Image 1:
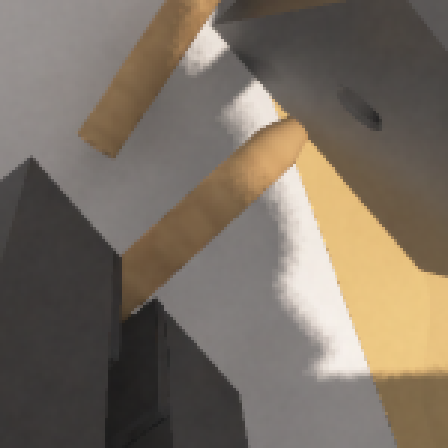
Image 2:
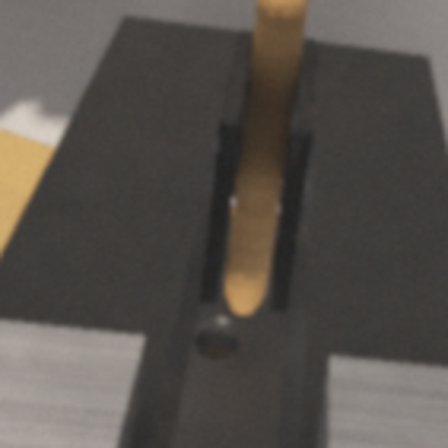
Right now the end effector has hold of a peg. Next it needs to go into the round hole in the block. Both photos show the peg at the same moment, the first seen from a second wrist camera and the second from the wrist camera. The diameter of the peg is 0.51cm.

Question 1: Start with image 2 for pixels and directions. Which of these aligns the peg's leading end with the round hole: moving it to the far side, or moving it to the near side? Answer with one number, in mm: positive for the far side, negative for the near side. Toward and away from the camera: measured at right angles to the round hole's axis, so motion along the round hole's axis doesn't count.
-0.9
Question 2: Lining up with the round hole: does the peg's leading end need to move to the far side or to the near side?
near side
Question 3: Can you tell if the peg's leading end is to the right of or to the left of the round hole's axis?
right
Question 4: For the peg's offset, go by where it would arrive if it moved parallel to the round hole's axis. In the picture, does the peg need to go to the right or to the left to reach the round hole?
It needs to go to the left.
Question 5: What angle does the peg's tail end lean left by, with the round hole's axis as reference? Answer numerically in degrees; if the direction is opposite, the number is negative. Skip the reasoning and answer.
-3
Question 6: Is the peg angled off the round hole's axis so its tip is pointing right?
no
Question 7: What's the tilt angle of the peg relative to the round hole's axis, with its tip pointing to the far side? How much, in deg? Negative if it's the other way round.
-2
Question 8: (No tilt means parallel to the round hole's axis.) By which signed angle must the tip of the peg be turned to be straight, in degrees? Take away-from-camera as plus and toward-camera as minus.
+2°
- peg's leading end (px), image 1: (297, 127)
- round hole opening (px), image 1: (359, 108)
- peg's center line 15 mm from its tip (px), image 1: (191, 225)
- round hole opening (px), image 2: (217, 337)
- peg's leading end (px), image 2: (243, 305)
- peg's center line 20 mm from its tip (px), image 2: (257, 198)
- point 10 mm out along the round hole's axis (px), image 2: (218, 291)
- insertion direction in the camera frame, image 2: [-0.12, 0.72, 0.69]
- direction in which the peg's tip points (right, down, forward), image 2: [-0.16, 0.74, 0.65]
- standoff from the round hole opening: 6.0 mm
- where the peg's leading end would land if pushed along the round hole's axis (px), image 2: (242, 332)
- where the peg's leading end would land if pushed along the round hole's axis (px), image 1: (336, 87)
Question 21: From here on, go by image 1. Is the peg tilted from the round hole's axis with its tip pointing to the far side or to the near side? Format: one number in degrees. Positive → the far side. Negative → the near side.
-1
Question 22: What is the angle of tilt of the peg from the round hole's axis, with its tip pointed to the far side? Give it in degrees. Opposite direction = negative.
-1
